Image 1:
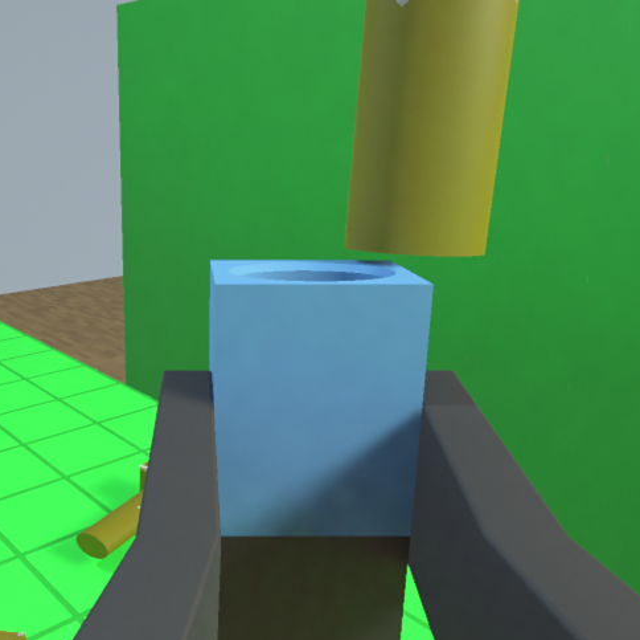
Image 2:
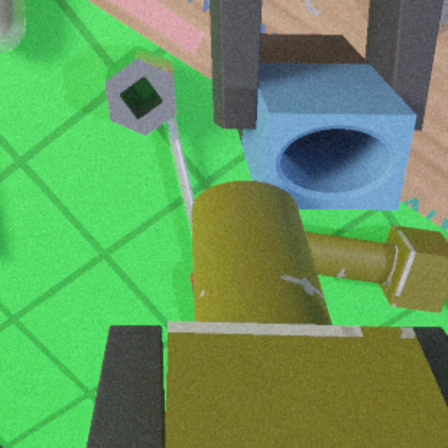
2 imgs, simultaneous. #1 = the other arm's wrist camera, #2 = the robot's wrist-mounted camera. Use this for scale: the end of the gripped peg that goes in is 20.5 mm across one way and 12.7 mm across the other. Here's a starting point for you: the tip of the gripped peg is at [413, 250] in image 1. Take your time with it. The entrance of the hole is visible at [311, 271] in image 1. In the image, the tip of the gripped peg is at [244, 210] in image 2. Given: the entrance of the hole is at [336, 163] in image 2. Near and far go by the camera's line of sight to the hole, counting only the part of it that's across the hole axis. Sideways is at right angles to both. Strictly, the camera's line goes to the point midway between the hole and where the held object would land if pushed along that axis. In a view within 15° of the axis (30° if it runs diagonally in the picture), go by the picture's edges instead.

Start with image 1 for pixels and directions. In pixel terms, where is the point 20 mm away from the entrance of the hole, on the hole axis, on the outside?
[318, 117]
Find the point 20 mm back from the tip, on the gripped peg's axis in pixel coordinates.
[429, 108]
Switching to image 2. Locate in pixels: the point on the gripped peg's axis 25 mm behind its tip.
[255, 279]
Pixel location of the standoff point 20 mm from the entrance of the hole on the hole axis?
[361, 209]
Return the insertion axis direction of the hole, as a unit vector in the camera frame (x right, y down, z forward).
[-0.01, -0.52, 0.85]
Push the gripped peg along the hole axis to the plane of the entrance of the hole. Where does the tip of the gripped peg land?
[243, 207]
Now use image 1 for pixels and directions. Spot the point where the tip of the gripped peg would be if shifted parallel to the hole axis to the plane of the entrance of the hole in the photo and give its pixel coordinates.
[412, 260]
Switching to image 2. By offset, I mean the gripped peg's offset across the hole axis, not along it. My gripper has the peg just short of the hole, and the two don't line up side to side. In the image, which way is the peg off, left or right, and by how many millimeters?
Left, 19 mm
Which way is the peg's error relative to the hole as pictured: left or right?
Left
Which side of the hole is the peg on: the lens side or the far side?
the far side
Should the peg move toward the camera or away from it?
toward
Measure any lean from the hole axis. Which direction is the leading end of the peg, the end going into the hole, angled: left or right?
right
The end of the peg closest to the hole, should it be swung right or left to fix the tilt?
It should be swung left.
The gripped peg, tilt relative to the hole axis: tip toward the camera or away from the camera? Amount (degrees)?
0°
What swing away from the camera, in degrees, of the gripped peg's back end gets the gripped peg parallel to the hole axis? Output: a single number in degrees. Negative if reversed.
0
